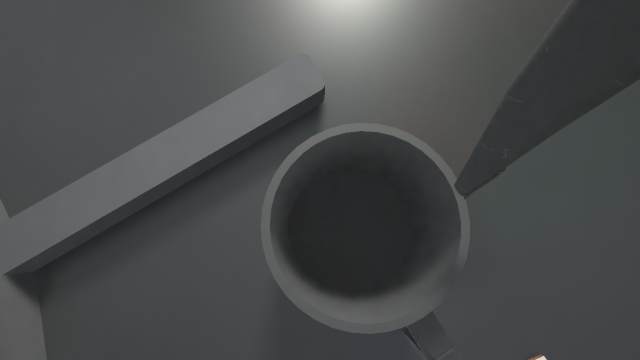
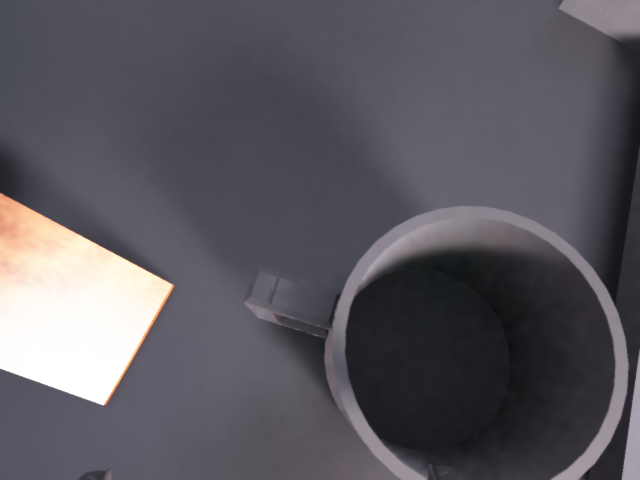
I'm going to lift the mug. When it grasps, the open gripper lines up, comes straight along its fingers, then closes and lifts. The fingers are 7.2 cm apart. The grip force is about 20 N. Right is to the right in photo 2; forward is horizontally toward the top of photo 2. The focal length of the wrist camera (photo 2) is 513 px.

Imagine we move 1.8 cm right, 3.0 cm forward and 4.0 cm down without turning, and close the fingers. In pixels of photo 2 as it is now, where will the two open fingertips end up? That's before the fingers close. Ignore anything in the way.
(226, 350) and (450, 348)

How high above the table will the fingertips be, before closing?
5.5 cm

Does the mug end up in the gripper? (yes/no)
yes

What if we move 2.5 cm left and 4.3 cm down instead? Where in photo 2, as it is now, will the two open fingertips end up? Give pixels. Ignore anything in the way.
(80, 451) and (315, 448)

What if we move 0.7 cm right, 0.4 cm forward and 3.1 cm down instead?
(179, 441) and (428, 438)

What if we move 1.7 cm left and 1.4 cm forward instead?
(42, 415) and (351, 412)
